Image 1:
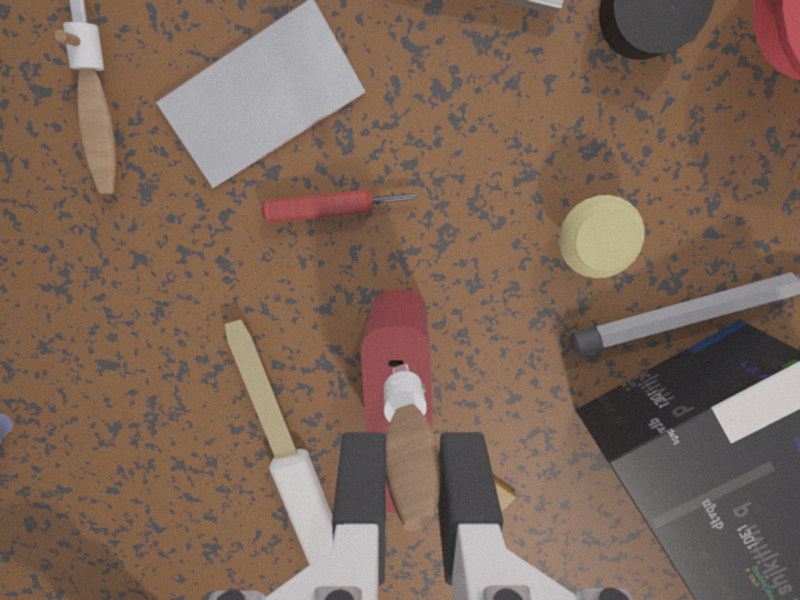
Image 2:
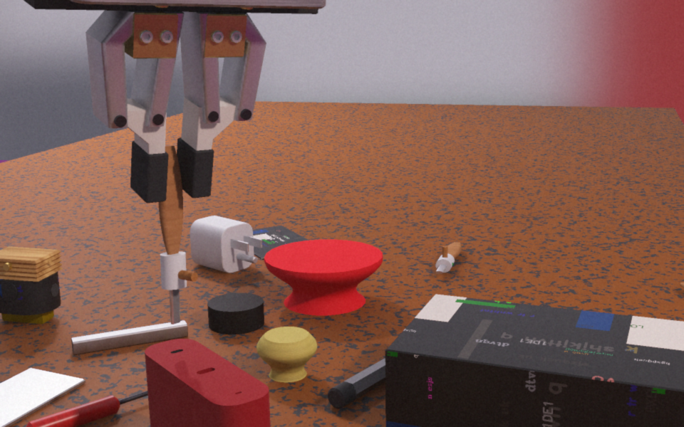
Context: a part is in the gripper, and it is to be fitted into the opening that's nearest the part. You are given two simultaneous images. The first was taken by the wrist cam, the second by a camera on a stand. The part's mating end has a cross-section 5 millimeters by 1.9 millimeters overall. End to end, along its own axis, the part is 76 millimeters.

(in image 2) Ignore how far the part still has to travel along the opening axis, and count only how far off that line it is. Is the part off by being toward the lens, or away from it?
Away from the lens, 4 mm.

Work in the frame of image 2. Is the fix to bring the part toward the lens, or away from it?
Toward the lens, 4 mm.

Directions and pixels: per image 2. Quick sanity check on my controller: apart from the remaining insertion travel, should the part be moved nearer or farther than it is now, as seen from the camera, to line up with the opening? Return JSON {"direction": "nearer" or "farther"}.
{"direction": "nearer"}

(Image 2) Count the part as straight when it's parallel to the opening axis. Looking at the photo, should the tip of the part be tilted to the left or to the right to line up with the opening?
To the right.

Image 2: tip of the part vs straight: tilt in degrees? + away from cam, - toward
-5°

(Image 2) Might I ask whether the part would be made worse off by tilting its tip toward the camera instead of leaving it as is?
Yes

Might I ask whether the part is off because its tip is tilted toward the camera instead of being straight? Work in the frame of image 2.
Yes
